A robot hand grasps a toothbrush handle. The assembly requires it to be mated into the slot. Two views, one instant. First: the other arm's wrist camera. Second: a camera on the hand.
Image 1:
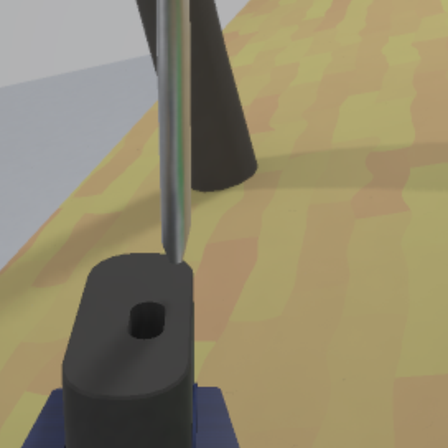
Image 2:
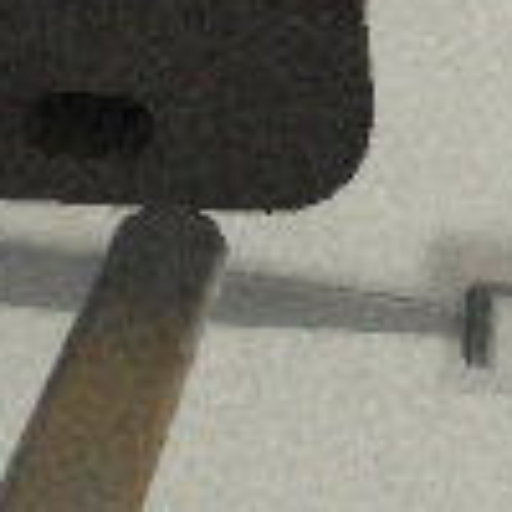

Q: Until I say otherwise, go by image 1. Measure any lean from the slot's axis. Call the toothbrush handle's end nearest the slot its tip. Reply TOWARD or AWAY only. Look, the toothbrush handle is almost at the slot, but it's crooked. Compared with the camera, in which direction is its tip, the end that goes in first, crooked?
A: AWAY
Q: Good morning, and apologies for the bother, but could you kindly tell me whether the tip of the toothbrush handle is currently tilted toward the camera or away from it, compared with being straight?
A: Away
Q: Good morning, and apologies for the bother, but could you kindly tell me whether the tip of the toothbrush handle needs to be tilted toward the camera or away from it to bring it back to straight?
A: Toward
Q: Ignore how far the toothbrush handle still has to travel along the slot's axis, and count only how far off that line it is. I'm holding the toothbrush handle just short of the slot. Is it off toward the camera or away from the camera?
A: It's off away from the camera.
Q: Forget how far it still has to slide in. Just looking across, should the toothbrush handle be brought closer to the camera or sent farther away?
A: closer
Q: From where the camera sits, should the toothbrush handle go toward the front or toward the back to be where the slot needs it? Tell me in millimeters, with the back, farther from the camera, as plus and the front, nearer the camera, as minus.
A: -7.3 mm
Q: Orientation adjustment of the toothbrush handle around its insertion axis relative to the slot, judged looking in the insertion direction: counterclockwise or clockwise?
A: counterclockwise
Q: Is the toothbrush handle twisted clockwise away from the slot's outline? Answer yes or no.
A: Yes
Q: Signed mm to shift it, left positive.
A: 4.8 mm
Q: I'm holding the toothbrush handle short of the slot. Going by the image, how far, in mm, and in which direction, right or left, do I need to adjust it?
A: 4.8 mm, left
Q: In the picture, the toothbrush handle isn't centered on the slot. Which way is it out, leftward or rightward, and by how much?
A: Rightward, 4.8 mm
